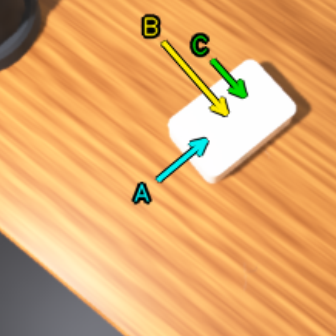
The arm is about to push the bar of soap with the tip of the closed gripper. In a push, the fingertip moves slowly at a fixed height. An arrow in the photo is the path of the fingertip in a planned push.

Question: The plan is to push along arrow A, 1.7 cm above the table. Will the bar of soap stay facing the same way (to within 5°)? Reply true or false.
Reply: true
